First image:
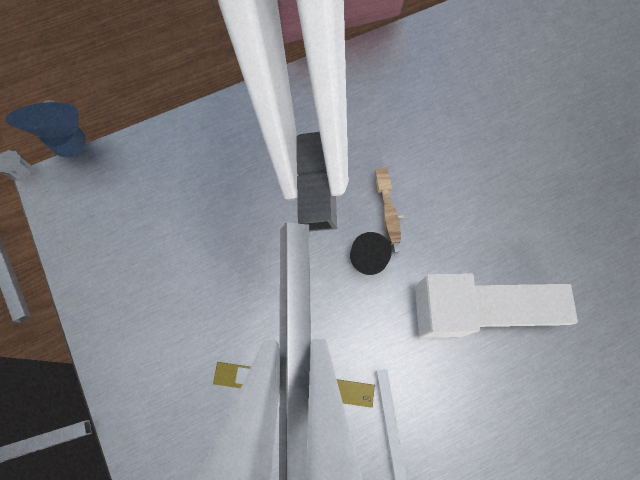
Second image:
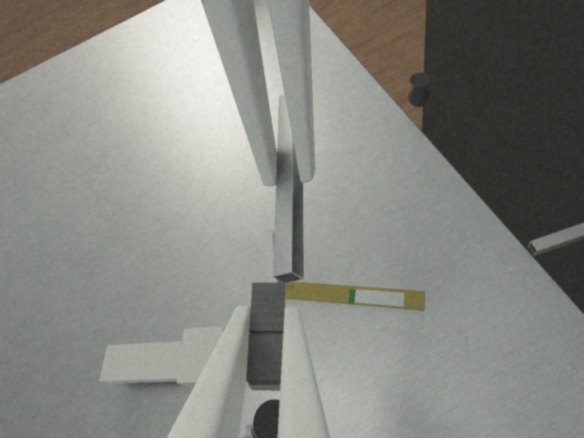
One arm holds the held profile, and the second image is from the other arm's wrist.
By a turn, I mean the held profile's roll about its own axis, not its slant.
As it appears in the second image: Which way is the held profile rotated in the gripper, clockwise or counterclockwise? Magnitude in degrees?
counterclockwise, 21 degrees
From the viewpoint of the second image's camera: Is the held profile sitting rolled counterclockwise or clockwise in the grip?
counterclockwise
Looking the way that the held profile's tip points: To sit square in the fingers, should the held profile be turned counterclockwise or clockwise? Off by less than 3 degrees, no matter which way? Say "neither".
counterclockwise
